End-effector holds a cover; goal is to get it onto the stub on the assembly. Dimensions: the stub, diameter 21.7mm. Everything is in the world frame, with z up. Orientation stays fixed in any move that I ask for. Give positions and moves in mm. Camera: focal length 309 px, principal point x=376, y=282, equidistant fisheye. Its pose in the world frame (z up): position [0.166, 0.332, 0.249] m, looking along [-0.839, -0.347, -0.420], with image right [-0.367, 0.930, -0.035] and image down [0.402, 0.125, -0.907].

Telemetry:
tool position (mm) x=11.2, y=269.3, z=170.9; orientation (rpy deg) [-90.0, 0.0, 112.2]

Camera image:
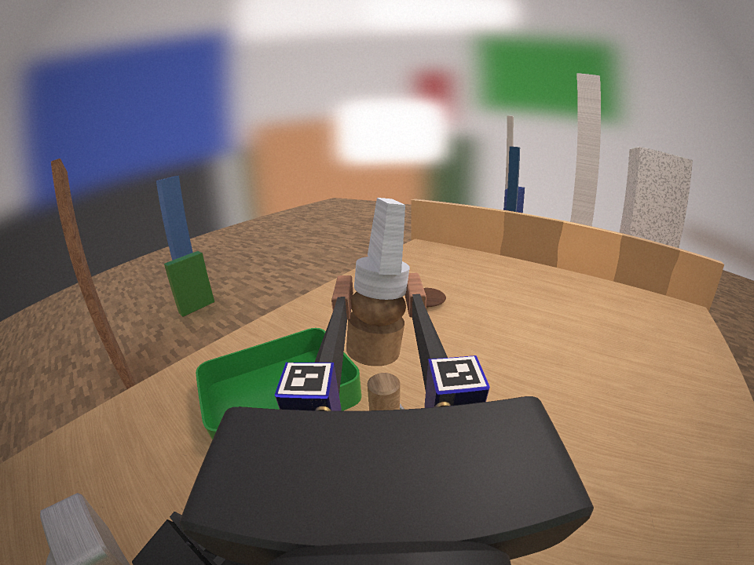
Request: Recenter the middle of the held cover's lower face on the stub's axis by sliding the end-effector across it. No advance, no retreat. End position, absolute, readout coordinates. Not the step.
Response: x=11.5, y=275.9, z=170.9
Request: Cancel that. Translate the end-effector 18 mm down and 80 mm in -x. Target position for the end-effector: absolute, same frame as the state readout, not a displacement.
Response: x=-68.8, y=269.3, z=152.9
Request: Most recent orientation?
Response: [-90.0, 0.0, 112.2]
